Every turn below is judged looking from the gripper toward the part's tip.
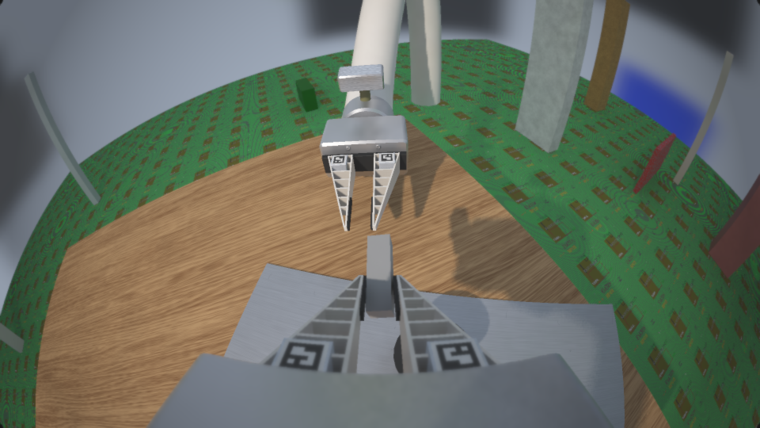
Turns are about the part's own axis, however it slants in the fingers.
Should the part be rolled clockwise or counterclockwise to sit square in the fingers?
Clockwise
